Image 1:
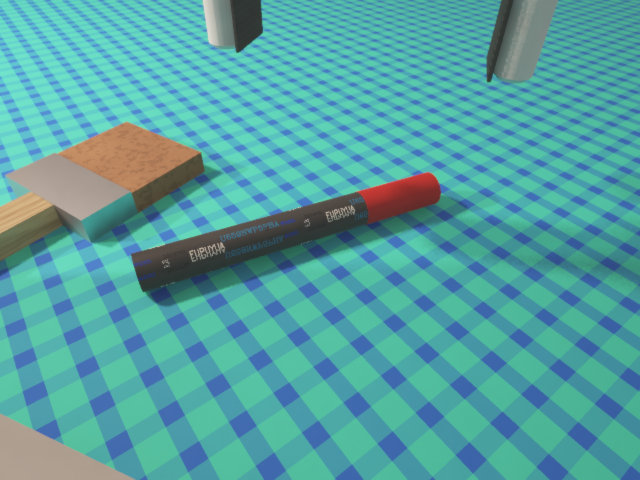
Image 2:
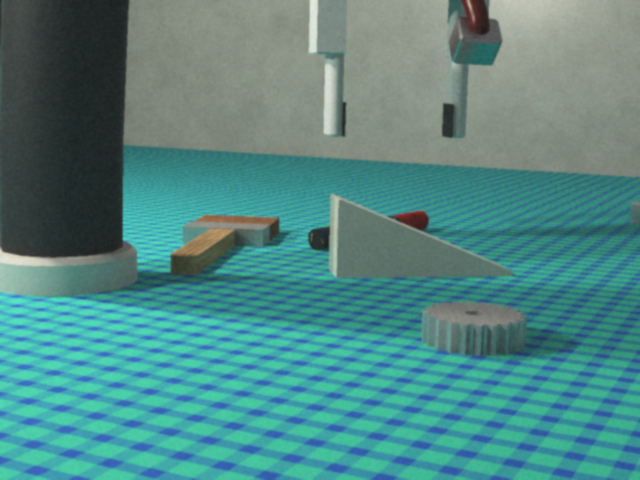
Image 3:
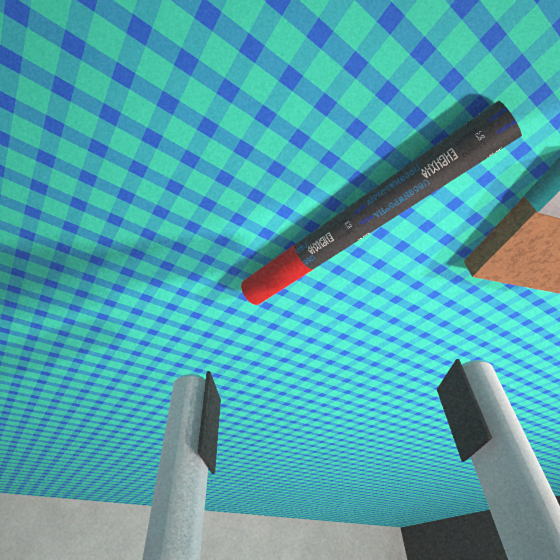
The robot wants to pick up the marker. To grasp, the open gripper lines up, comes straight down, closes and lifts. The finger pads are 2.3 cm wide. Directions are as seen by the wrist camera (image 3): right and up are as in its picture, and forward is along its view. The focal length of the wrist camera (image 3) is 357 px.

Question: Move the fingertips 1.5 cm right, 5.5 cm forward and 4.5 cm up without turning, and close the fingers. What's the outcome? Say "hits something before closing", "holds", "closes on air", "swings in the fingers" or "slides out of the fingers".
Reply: hits something before closing

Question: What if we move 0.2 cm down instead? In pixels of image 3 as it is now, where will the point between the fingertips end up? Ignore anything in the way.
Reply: (330, 385)

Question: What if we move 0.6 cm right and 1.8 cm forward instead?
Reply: (337, 368)
